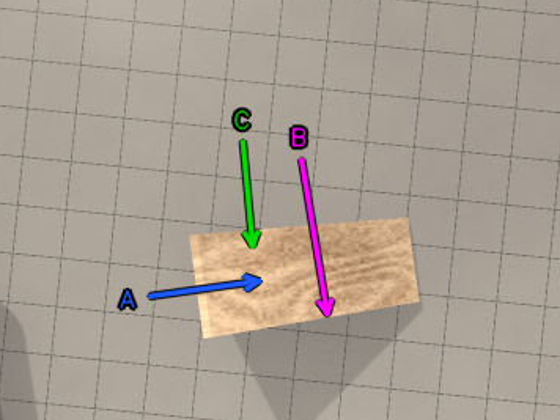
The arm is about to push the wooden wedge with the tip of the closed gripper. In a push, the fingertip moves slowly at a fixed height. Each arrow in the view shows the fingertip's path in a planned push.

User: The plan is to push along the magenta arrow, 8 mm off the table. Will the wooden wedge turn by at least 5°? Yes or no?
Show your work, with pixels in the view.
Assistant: The push goes from (301, 159) to (327, 313).
In the view, it goes mostly down.
The center of mass is at (287, 276).
The push's line passes right of the center of mass.
Pushing down, right of the center of mass, turns it clockwise.
Answer: Yes
